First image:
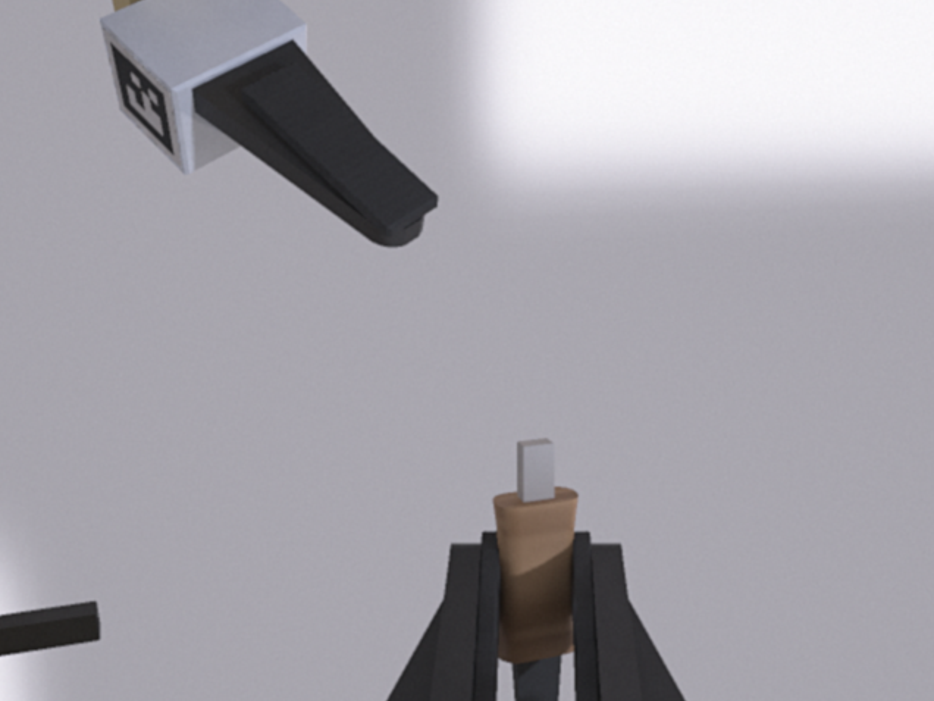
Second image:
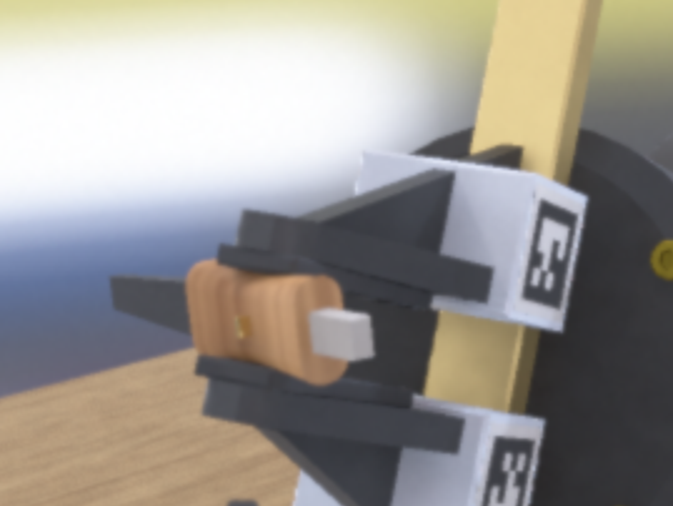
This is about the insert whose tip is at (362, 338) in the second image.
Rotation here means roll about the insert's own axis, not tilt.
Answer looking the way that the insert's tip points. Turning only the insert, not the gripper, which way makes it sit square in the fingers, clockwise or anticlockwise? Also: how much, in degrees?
anticlockwise, 21°
